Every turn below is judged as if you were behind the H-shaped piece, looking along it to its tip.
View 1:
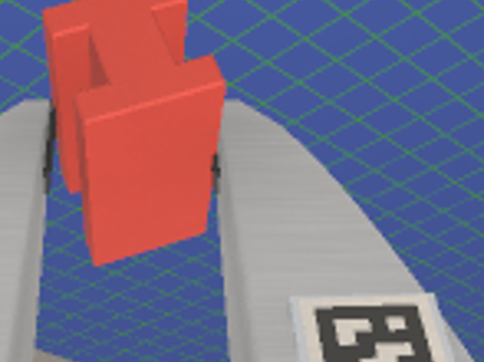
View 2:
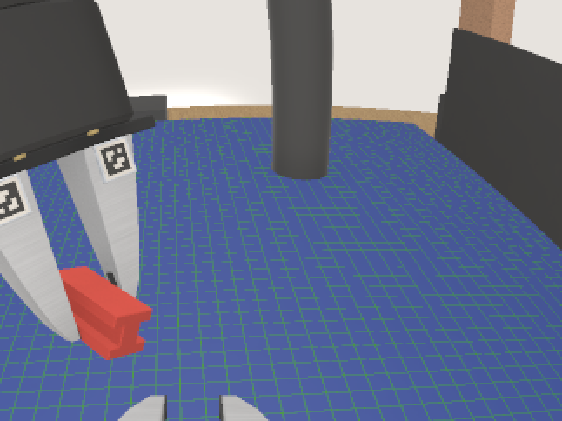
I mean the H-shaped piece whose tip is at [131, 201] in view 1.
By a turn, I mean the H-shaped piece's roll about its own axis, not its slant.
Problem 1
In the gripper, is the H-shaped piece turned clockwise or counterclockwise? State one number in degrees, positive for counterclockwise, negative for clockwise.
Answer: 19
